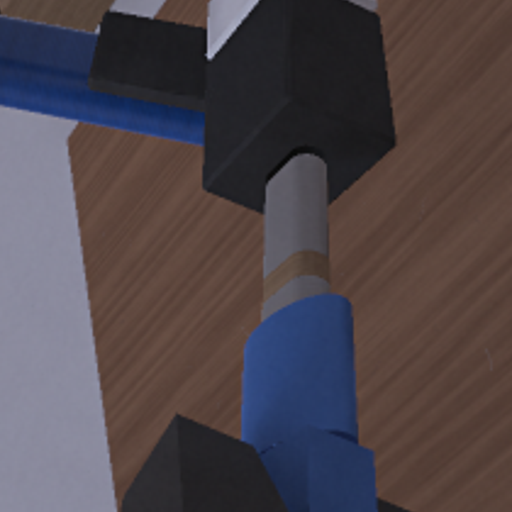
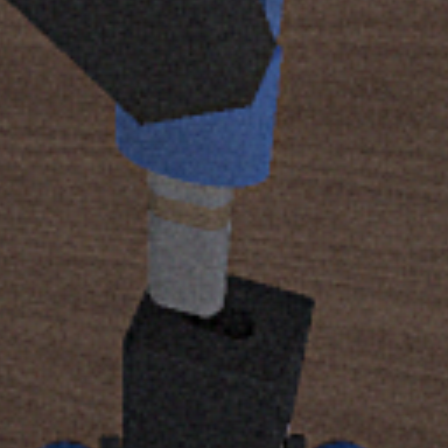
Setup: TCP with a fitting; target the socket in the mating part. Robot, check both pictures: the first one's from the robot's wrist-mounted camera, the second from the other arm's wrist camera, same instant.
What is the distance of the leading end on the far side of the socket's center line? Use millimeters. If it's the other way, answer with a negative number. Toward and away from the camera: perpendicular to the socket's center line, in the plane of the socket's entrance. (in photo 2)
-1
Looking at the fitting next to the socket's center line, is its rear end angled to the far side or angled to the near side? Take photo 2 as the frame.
near side
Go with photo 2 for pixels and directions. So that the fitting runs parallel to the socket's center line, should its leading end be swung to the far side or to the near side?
near side
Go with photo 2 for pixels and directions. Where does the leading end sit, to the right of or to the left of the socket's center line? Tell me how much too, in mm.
left, 3 mm
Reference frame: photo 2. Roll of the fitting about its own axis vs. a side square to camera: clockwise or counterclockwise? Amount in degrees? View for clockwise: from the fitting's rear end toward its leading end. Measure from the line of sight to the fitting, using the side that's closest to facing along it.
clockwise, 16°
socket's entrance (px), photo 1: (295, 169)
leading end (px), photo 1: (295, 176)
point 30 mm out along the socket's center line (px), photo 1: (309, 478)
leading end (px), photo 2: (186, 297)
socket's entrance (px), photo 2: (220, 318)
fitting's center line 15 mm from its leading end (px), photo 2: (191, 167)
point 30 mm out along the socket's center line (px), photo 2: (246, 33)
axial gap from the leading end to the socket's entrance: 4 mm
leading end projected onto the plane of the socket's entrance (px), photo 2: (184, 327)
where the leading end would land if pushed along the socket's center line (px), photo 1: (294, 144)
